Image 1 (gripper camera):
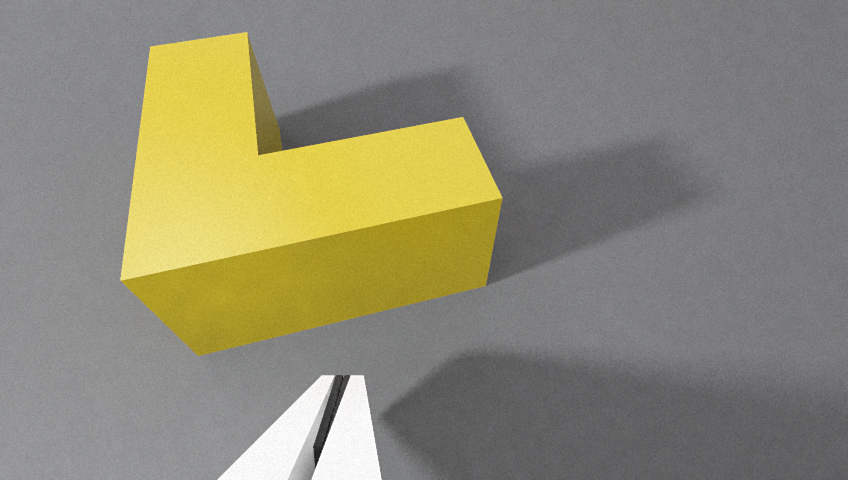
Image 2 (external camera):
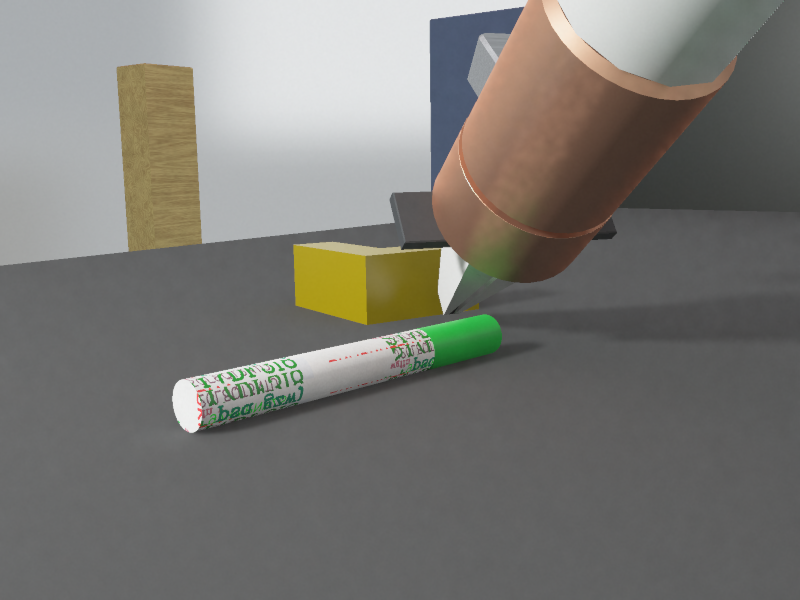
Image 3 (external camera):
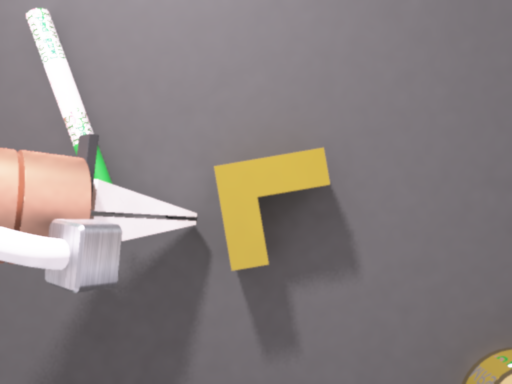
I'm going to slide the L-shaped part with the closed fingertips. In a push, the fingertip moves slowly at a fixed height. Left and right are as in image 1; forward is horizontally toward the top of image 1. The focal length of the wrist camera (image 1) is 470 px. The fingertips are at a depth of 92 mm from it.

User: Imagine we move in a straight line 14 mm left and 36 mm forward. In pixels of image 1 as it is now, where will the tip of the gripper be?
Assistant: (303, 251)

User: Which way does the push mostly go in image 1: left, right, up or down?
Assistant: up

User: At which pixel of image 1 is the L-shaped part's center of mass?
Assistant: (281, 197)

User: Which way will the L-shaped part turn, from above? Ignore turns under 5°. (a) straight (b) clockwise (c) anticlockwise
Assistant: a
